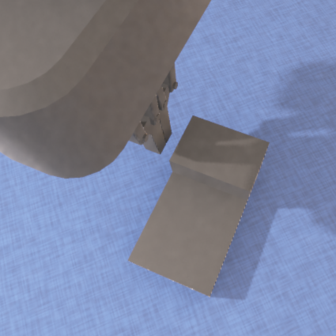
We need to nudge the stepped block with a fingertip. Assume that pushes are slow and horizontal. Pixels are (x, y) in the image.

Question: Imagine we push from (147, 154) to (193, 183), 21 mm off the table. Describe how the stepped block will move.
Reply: It slides along with almost no turn.
